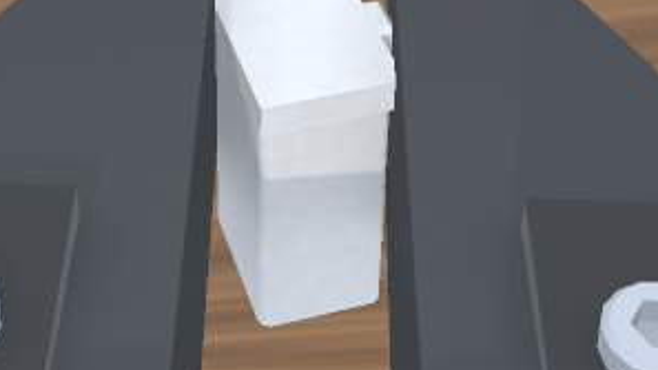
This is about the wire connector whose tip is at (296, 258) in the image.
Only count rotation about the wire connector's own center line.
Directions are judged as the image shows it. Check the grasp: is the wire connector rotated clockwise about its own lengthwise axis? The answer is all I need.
No
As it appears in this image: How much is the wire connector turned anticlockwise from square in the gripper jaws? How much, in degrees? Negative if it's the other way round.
19
